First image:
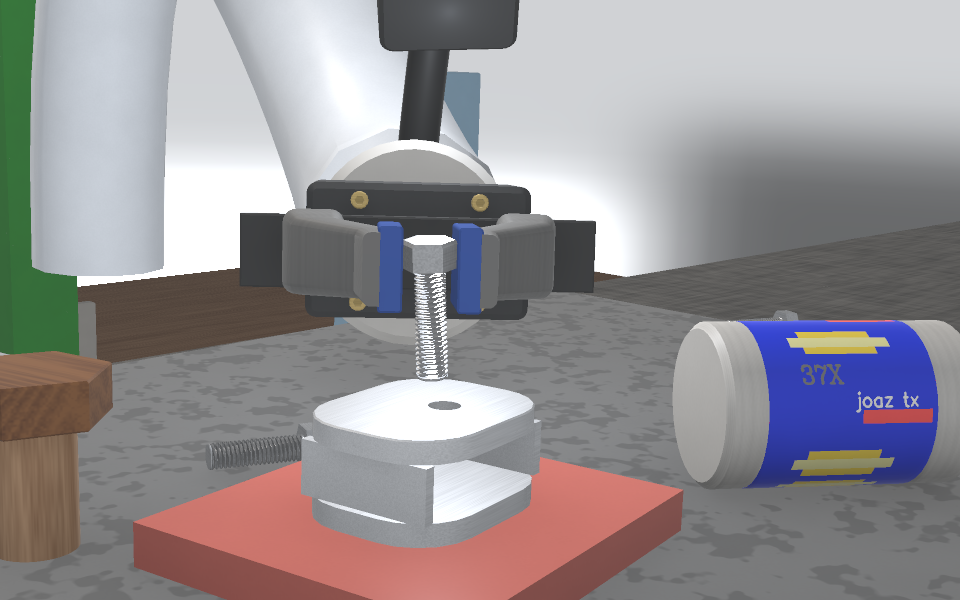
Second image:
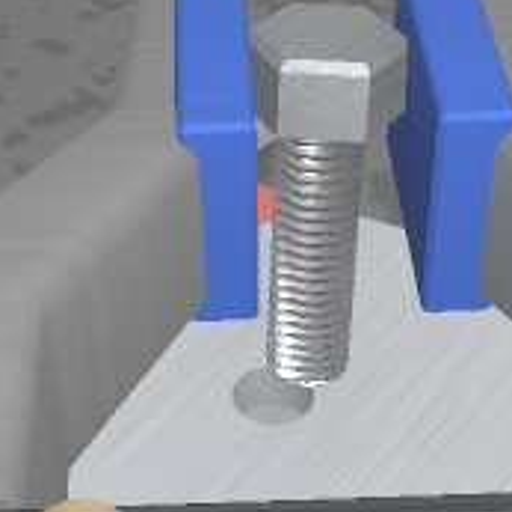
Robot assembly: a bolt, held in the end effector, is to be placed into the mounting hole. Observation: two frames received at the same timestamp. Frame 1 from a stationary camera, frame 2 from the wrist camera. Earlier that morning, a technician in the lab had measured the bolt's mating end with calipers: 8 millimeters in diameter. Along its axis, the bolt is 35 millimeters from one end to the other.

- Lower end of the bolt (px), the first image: (432, 376)
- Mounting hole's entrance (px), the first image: (444, 405)
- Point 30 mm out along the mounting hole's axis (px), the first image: (447, 286)
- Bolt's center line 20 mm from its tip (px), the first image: (430, 299)
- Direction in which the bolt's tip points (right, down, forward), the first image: [0.01, 0.96, 0.27]
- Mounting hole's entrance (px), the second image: (273, 394)
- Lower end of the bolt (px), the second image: (306, 362)
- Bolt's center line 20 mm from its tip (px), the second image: (317, 185)
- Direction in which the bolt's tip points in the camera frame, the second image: [0.01, 0.86, 0.51]
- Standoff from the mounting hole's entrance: 6.7 mm
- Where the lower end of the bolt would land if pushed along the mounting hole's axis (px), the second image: (306, 411)
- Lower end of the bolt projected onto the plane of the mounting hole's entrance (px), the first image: (431, 402)
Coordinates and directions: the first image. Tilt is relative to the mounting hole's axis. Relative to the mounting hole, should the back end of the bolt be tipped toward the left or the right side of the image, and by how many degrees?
Toward the right side, 2 degrees
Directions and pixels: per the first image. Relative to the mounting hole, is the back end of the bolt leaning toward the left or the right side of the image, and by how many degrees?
Toward the left side, 2 degrees
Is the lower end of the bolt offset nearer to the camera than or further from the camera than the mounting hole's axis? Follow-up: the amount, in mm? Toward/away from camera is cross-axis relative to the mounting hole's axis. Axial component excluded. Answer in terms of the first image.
2.2 mm further
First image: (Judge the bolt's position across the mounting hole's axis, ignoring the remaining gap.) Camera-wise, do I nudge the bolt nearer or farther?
nearer
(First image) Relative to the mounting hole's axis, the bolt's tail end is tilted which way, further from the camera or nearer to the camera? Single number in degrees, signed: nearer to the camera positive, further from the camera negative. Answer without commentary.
5
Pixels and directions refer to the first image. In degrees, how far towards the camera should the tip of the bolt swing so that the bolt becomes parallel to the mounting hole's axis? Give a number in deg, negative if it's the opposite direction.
5
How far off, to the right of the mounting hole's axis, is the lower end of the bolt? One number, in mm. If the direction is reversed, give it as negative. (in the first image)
-3.3
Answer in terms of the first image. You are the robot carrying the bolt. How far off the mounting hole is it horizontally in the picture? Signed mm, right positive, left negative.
-3.3 mm
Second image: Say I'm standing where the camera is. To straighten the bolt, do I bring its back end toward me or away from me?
Toward
